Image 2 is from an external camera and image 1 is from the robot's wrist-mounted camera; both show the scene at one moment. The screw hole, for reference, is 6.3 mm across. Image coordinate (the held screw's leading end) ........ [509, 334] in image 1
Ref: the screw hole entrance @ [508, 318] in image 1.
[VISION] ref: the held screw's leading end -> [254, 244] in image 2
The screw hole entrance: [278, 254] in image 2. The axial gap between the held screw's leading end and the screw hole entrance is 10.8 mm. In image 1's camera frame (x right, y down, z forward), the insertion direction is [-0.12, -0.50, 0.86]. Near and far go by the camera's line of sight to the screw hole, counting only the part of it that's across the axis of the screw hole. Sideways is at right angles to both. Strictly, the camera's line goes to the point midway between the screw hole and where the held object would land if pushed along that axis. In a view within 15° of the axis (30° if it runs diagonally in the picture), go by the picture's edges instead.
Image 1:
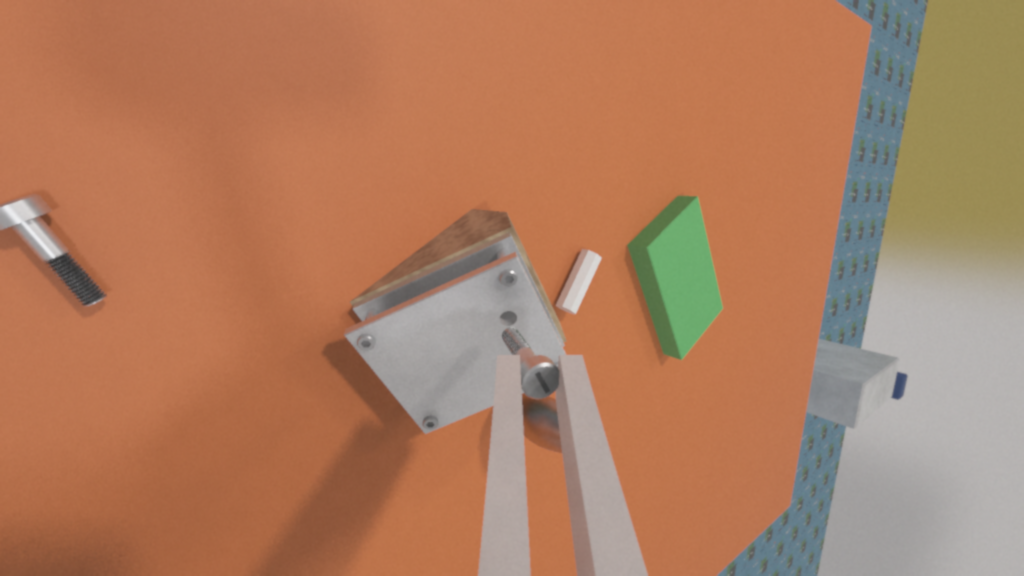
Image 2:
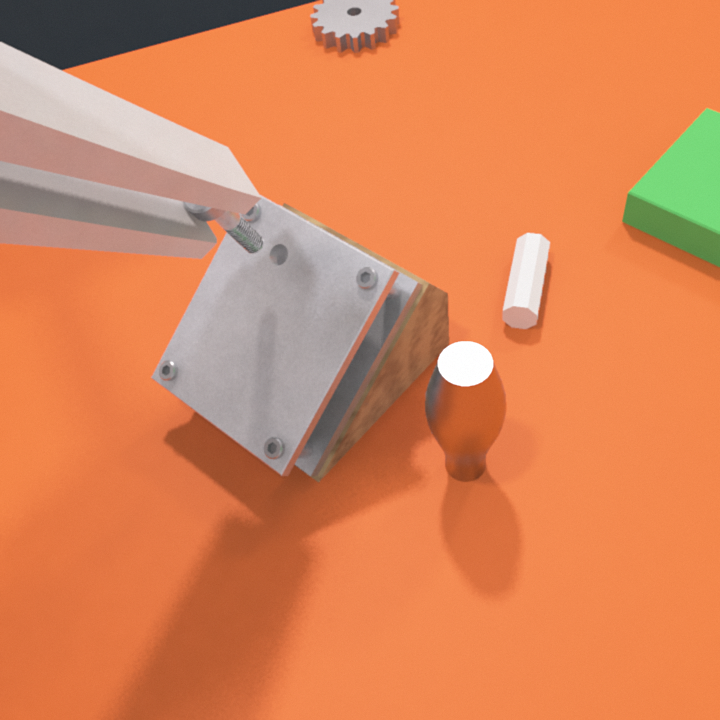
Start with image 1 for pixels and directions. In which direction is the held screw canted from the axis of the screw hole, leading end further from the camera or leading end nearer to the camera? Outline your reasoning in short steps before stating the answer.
Leading end at [509, 334]
20 mm back along its center line: [531, 365]
If it were straight, that would be at [517, 374]
The difference has a component of 5.3 px nearer to the camera
At about 2.65 px/mm, that's 5.3 / 2.65 = 2.0 mm
Its tail end leans asin(2.0 / 20) = 6° that way, so its leading end points further from the camera
=> further
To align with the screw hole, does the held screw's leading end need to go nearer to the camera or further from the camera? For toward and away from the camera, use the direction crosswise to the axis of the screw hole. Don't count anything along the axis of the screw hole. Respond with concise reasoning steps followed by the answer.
Image 1: leading end at [509, 334], screw hole at [508, 318]
Image 2: leading end at [254, 244], screw hole at [278, 254]
Let g be the gap along the axis, d the offset away from image 1's camera, and s the offset to the right in image 1
s ≈ -0.5 mm
In image 1 it looks 5.2 mm out along the axis: 0.56 g + 0.83 d = 5.2
In image 2 it looks 7.1 mm out along the axis: 0.57 g - 0.77 d - 0.29 s = 7.1
Solving: g = 10.8 mm, d = -1.0 mm
=> further
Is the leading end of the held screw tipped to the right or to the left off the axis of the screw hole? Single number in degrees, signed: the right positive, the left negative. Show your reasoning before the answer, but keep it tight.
Leading end at [509, 334]
20 mm back along its center line: [531, 365]
If it were straight, that would be at [517, 374]
The difference has a component of 14.7 px to the right
At about 3.46 px/mm, that's 14.7 / 3.46 = 4.2 mm
Its tail end leans asin(4.2 / 20) = 12° that way, so its leading end points to the left
=> -12
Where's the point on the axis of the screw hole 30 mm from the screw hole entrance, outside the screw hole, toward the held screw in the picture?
[519, 375]
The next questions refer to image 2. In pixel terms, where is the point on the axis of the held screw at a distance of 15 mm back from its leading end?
[228, 218]
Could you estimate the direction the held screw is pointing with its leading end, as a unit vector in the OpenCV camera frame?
[0.35, 0.34, 0.87]
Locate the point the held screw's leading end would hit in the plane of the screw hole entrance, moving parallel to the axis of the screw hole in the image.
[275, 253]
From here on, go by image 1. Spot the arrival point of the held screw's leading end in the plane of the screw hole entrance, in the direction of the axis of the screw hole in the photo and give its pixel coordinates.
[506, 316]
